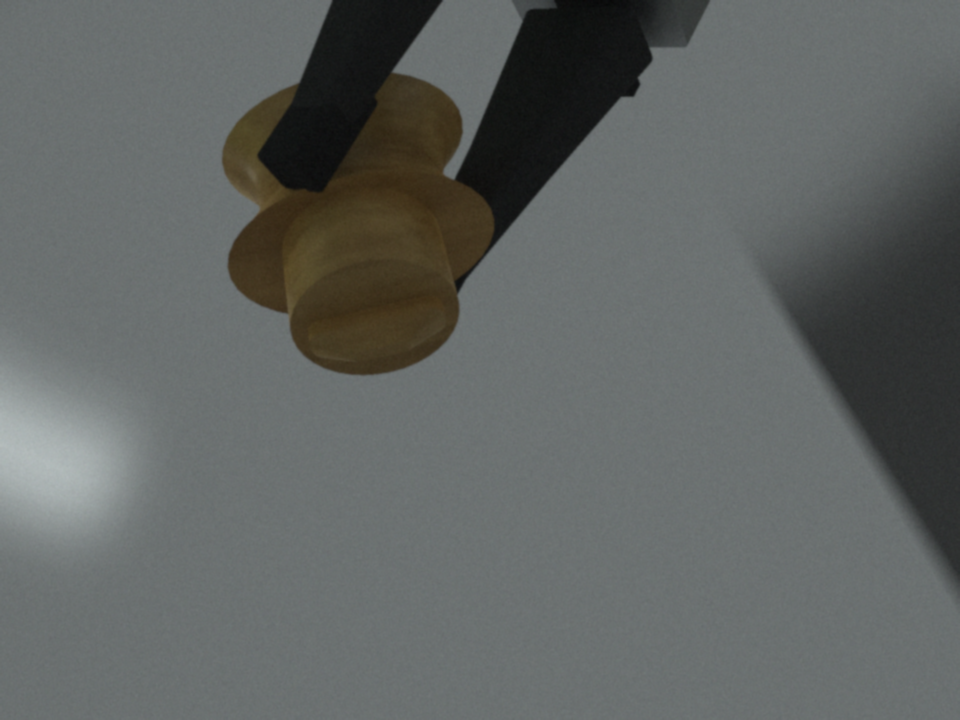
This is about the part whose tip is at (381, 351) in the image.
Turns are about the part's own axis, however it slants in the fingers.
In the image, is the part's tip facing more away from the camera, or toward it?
Toward
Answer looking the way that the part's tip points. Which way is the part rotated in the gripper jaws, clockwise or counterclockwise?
Counterclockwise
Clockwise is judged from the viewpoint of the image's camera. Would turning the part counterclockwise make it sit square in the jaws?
Yes
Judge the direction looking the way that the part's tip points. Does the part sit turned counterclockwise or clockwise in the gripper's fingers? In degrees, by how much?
Counterclockwise, 20°
